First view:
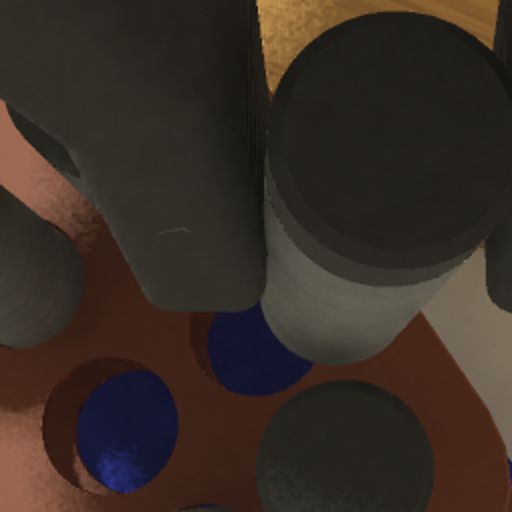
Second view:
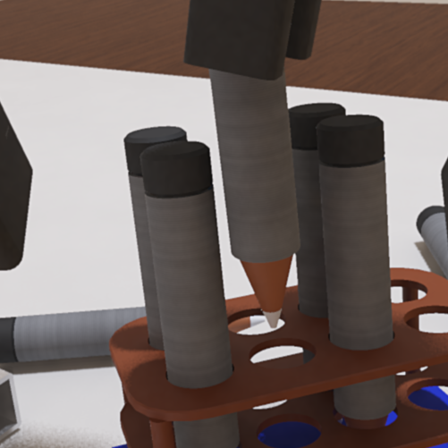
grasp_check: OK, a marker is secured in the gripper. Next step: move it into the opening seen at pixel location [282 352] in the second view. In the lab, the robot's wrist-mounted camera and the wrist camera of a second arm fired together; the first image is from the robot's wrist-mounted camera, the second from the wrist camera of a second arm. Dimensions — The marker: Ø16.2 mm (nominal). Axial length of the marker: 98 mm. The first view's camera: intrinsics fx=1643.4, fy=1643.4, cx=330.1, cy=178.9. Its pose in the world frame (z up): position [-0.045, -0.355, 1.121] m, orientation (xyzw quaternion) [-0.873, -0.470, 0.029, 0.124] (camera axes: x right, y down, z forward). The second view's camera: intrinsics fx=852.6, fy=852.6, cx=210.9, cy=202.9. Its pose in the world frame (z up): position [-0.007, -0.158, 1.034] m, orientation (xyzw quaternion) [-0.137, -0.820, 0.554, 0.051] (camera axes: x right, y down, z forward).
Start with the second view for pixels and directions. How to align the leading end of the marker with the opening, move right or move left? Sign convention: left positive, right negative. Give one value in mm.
-1.6
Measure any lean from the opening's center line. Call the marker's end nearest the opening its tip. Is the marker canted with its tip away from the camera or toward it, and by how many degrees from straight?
Tip away from the camera, 4°
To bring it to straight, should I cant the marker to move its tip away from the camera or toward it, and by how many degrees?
Tip toward the camera, 4°
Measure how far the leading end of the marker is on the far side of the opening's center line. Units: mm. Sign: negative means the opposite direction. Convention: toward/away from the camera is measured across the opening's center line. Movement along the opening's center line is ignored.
-9.1
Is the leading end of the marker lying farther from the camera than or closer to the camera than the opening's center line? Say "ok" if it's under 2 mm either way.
Closer
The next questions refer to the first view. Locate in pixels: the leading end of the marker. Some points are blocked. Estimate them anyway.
(326, 310)
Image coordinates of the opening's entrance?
(256, 327)
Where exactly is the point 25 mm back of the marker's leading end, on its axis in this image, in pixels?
(337, 284)
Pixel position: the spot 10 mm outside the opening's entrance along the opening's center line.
(250, 319)
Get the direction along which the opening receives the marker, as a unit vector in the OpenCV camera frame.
[0.03, 0.18, 0.98]
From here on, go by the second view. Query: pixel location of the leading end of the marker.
(273, 327)
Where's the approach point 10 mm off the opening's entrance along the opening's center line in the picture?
(279, 316)
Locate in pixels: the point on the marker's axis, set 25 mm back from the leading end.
(263, 231)
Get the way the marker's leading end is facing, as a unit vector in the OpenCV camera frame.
[0.12, 0.93, 0.35]
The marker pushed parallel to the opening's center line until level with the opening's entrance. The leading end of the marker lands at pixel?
(277, 370)
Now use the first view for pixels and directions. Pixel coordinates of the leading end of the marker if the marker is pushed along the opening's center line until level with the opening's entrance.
(329, 320)
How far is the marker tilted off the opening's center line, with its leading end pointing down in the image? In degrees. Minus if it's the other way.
0
